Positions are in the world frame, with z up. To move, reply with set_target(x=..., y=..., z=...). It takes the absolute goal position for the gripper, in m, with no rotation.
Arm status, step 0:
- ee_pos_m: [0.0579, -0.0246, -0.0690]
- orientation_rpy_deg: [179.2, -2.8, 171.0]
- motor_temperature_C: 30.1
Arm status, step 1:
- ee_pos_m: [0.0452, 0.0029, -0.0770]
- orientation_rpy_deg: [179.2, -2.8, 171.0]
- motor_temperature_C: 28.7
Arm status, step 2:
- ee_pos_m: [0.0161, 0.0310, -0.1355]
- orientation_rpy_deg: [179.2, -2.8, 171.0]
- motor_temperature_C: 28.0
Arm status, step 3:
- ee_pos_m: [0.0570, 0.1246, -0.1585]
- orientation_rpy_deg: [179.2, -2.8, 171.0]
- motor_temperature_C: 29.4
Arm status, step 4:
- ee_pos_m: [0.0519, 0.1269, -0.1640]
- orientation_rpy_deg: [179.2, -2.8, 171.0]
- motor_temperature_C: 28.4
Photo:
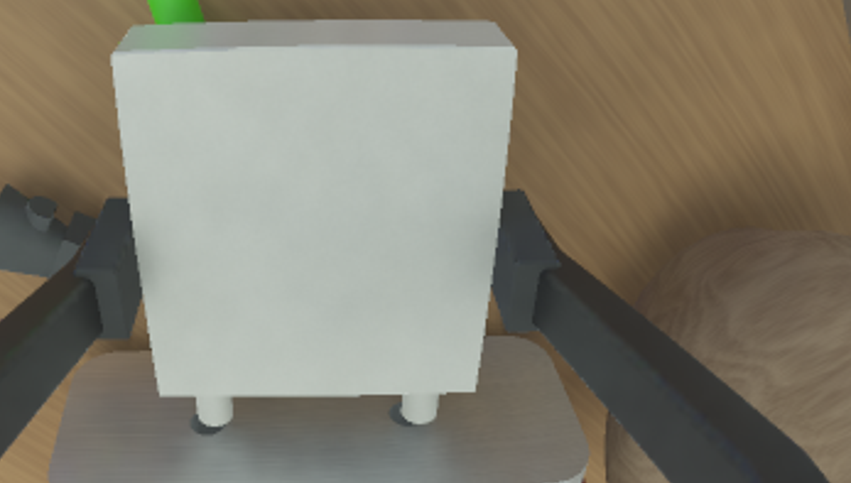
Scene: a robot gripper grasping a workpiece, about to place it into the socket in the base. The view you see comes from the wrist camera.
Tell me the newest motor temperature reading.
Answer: 28.4 C
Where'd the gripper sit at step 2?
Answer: [0.0161, 0.0310, -0.1355]
